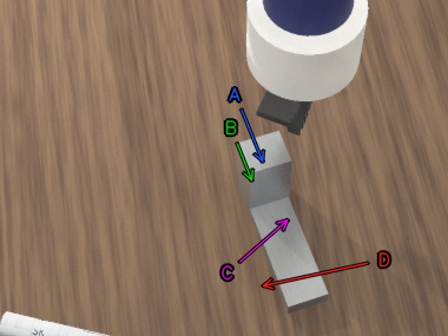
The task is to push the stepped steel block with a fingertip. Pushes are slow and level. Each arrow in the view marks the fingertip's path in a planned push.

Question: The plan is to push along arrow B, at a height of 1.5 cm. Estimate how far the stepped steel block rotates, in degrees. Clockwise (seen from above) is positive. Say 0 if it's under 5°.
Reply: 0
